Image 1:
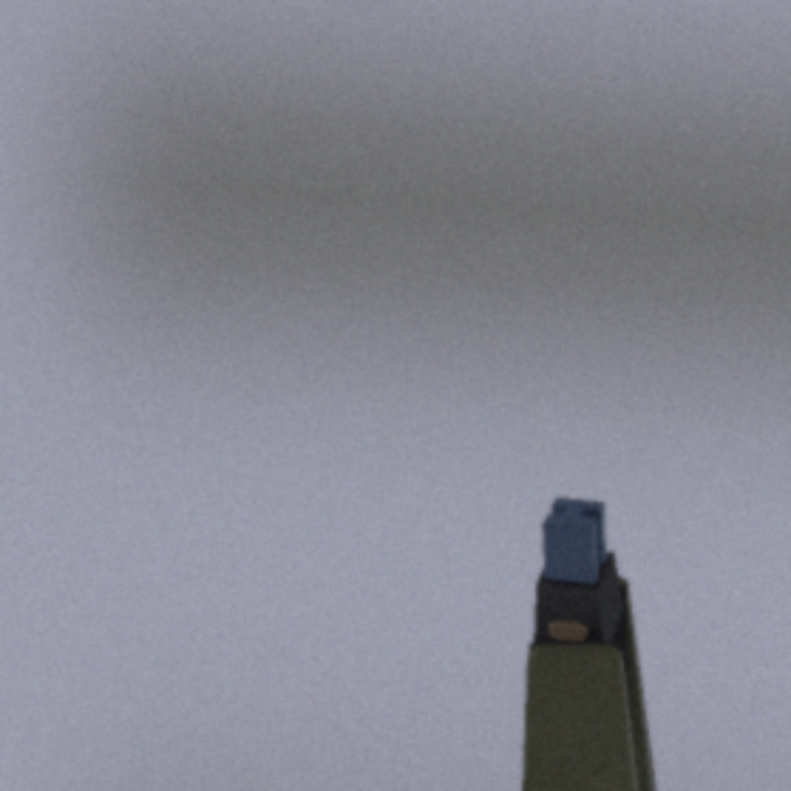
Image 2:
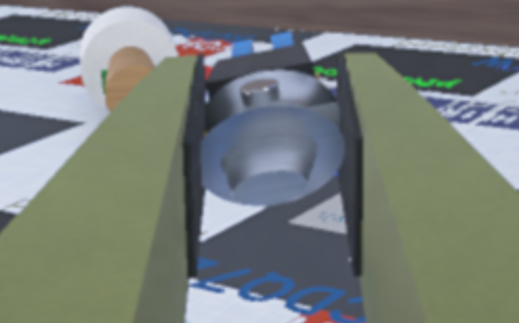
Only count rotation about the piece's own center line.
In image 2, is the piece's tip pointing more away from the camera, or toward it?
away

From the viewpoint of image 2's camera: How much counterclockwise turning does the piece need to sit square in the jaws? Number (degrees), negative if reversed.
-11

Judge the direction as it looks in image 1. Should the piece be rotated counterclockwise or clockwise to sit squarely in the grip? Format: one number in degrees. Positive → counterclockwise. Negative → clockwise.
11

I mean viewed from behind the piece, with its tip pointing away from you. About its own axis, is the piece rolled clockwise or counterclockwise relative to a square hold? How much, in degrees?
11° counterclockwise
